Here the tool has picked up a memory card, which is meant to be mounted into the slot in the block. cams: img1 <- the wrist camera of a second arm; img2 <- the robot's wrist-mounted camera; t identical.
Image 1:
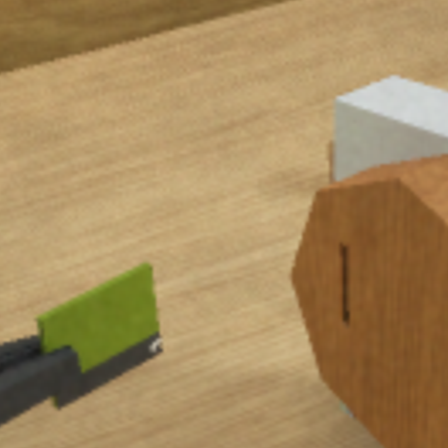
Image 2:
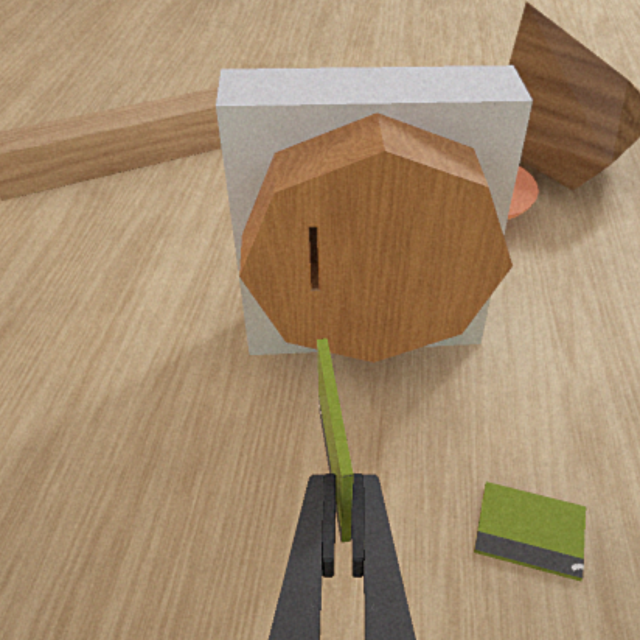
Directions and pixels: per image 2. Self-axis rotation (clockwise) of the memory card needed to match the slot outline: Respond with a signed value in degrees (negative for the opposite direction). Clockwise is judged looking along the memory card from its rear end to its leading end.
0

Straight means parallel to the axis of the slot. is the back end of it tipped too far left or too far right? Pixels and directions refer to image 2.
right

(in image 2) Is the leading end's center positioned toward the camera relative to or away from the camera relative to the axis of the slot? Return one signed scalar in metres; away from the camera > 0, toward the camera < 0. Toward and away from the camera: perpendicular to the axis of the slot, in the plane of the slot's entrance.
-0.0188

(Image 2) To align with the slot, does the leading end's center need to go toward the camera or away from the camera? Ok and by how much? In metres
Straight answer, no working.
away, 0.0188 m
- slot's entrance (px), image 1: (344, 285)
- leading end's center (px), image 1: (154, 307)
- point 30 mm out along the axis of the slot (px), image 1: (258, 327)
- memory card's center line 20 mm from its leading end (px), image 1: (88, 342)
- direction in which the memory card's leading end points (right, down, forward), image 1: [0.75, -0.45, 0.49]
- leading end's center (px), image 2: (322, 376)
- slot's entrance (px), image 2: (314, 260)
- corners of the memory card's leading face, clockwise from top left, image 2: (316, 339), (327, 337), (328, 410), (319, 411)
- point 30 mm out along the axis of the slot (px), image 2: (318, 332)
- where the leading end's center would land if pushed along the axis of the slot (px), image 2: (313, 208)
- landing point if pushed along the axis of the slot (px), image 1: (343, 222)

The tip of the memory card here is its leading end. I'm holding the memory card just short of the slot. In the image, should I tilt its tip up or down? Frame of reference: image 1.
Down

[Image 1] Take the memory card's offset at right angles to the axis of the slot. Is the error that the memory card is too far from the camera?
No

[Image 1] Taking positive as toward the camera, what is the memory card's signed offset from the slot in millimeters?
+11.1 mm
